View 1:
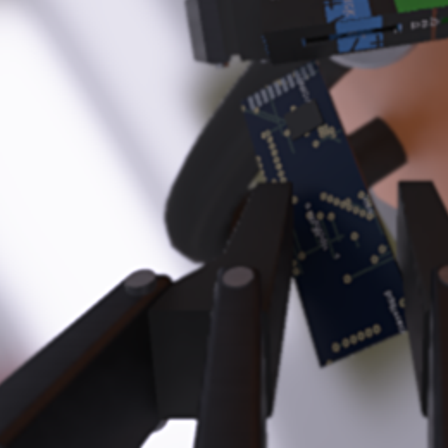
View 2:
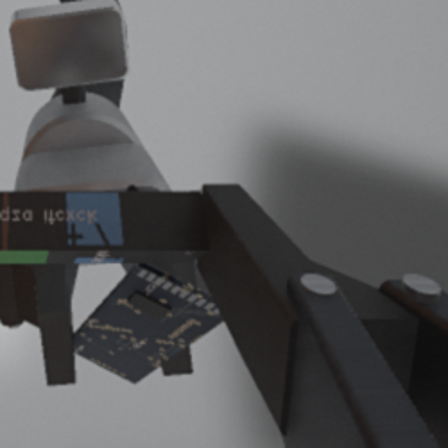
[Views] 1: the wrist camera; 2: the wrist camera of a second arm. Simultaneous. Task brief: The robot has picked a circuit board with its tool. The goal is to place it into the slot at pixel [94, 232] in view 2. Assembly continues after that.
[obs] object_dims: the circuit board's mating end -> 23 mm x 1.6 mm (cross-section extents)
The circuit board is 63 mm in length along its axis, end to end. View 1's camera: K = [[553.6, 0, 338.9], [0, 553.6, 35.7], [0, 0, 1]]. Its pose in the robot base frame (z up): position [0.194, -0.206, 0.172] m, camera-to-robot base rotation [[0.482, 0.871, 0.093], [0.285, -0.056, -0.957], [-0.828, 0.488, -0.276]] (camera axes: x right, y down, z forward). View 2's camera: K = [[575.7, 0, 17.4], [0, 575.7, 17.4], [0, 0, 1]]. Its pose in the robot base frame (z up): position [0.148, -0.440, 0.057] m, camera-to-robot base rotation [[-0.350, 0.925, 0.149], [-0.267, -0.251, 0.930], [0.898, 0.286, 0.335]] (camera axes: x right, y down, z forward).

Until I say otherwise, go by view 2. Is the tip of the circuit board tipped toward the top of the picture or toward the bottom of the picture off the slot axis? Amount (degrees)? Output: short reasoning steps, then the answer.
Tip at (186, 285)
50 mm back along its center line: (113, 350)
If it were straight, that would be at (144, 307)
The difference has a component of 44.4 px toward the bottom of the picture
At about 3.92 px/mm, that's 44.4 / 3.92 = 11.3 mm
Its rear end leans asin(11.3 / 50) = 13° that way, so its tip points toward the top of the picture
Final answer: 13 deg up

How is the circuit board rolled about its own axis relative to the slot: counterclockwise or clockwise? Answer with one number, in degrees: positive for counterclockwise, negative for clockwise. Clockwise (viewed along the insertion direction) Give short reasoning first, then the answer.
Across its tip, its midline runs from (138, 262) to (235, 309)
Matched to the slot, that would run from (138, 283) to (233, 288)
So it's rolled about 23° counterclockwise
Final answer: 23

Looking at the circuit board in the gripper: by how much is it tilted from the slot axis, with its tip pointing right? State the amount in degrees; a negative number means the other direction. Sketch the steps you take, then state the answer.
Tip at (186, 285)
50 mm back along its center line: (113, 350)
If it were straight, that would be at (144, 307)
The difference has a component of 36.1 px left
At about 3.45 px/mm, that's 36.1 / 3.45 = 10.5 mm
Its rear end leans asin(10.5 / 50) = 12° that way, so its tip points right
Final answer: 12

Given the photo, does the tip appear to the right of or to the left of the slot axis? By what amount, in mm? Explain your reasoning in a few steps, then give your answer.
Tip at (186, 285), slot at (94, 232)
Gap along the axis ≈ 1.5 mm
Pushed straight in, it lands at (188, 285)
Its miss has a component of 88.3 px right
Scale that way ≈ 4.43 px/mm
Offset = 88.3 / 4.43 = 19.9 mm
Final answer: 19.9 mm right

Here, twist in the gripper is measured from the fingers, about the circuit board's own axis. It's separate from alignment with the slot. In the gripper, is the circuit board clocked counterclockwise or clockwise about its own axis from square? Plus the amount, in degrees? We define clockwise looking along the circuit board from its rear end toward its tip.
25 deg counterclockwise

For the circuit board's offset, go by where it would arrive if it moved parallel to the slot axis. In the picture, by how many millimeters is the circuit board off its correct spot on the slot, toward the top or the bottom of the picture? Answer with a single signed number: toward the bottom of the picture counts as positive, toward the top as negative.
+11.0 mm

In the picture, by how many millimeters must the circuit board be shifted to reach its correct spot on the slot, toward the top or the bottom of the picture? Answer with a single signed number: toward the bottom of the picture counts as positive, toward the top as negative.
-11.0 mm
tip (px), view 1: (278, 81)
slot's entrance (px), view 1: (351, 35)
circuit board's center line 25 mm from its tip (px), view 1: (309, 171)
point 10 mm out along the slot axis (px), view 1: (358, 66)
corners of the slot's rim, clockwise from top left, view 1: (304, 39), (399, 25), (399, 31), (305, 45)
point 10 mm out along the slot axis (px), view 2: (89, 241)
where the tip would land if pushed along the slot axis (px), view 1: (278, 76)

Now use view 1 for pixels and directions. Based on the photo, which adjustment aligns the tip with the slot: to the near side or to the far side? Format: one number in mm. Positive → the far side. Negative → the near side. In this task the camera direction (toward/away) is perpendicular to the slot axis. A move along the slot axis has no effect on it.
-11.7

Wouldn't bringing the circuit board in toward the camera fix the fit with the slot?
Yes
